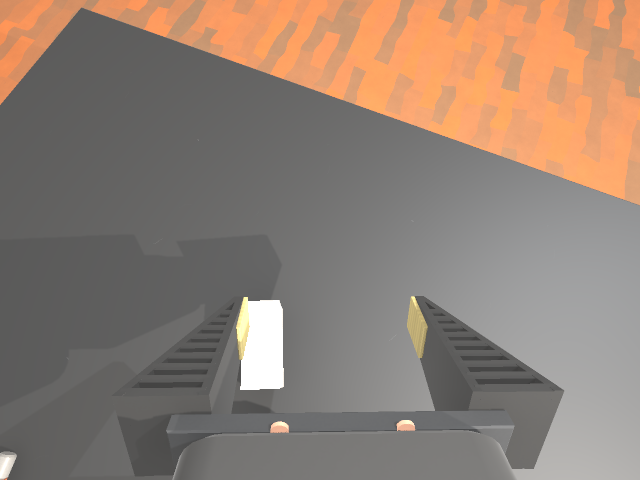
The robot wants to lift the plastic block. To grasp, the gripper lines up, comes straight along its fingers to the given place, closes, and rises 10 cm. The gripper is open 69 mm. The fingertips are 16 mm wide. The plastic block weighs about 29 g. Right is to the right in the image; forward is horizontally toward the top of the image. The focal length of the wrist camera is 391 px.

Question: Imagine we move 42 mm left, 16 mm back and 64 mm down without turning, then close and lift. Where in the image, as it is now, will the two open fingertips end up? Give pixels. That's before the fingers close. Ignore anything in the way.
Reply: (188, 357) and (310, 356)

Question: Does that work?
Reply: Yes
